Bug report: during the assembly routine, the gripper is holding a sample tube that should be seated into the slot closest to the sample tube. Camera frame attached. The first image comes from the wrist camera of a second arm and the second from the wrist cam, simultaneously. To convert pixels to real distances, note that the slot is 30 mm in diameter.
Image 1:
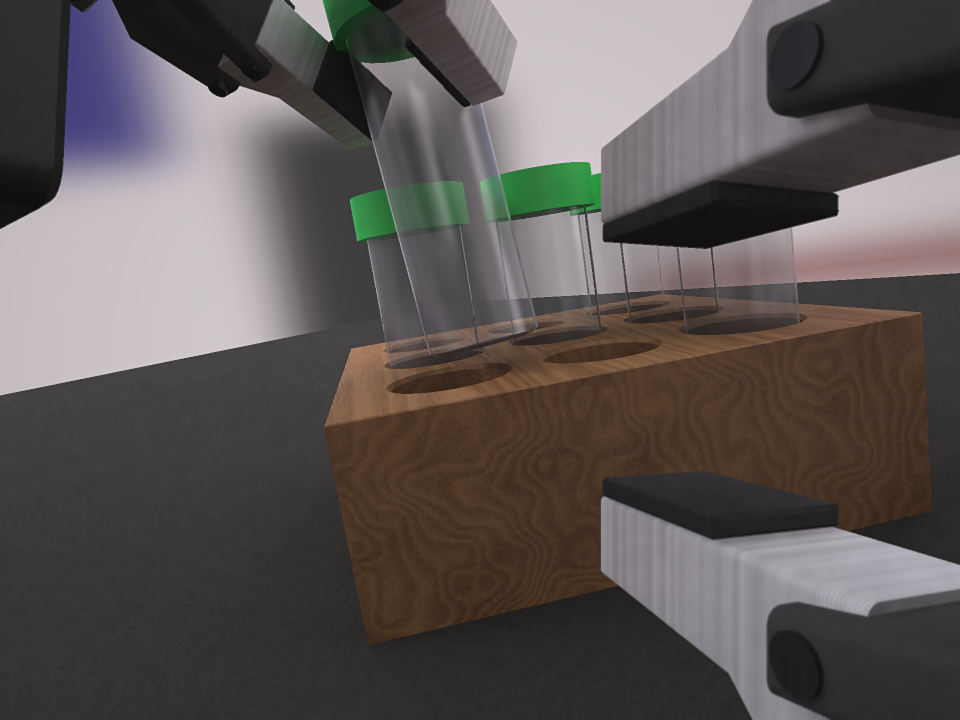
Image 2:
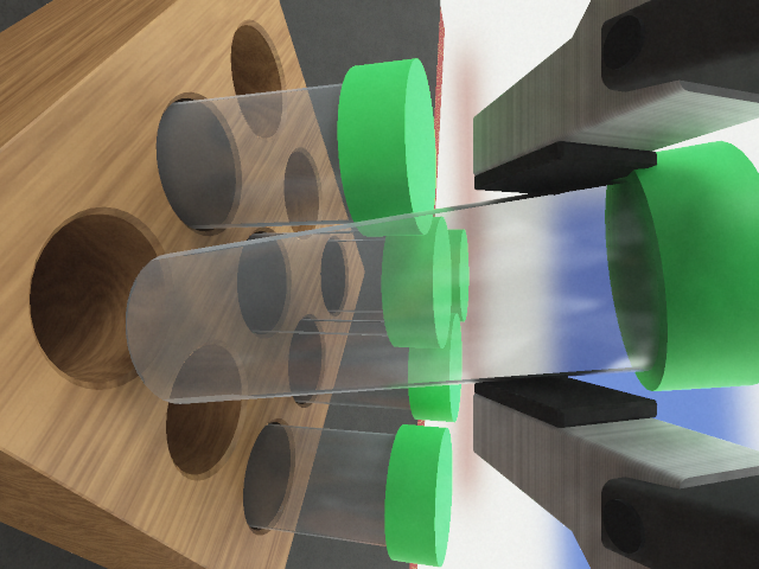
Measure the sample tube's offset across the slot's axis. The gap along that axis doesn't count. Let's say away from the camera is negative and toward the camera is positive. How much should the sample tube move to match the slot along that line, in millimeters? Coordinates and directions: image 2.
+9 mm

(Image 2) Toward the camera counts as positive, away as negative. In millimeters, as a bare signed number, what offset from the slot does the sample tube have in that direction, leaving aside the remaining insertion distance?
-9

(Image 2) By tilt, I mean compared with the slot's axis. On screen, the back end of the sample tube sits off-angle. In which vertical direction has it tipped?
Up

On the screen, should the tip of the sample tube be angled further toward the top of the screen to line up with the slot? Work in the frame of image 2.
Yes

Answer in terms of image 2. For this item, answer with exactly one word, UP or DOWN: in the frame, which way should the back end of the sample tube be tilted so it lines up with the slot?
DOWN

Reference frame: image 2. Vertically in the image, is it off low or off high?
Low
